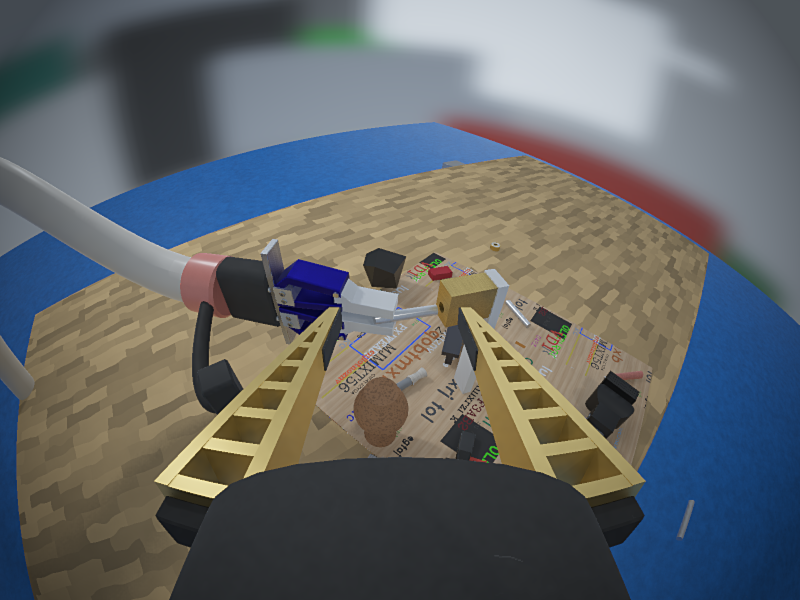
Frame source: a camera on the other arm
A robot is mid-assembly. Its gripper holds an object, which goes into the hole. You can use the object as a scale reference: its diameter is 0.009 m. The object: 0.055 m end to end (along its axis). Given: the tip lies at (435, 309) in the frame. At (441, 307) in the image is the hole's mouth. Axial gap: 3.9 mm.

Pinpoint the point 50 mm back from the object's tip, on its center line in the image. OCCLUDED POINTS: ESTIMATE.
(379, 318)

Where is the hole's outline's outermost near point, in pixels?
(443, 307)

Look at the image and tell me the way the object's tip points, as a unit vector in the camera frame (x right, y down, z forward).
[0.93, -0.12, 0.33]

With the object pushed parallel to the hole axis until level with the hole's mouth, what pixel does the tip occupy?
(439, 309)

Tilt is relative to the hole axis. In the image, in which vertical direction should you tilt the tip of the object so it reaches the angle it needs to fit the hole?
Up

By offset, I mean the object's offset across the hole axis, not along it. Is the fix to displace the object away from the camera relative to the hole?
No

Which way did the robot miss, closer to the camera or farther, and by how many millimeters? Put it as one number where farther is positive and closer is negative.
+4.0 mm
